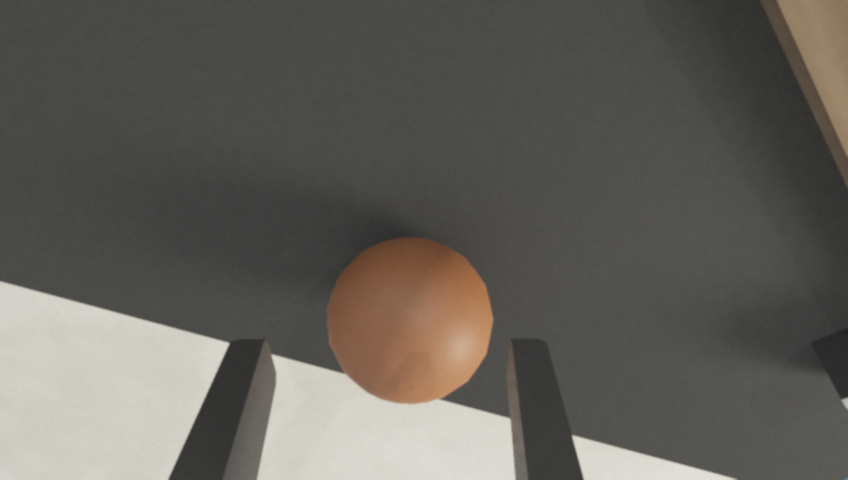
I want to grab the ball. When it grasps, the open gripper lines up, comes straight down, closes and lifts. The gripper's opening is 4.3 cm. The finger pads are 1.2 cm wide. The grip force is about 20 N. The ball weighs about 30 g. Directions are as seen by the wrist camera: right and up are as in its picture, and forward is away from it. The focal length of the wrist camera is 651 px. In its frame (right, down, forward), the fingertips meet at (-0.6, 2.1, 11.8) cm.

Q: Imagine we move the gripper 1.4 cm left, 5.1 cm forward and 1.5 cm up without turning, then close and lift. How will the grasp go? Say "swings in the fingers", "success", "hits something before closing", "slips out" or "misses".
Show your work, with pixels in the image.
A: Open fingertips: (265, 263) and (430, 263)
Their height above the table: 2.2 cm
Way in: a finger hits the ball at (430, 319).
Answer: hits something before closing
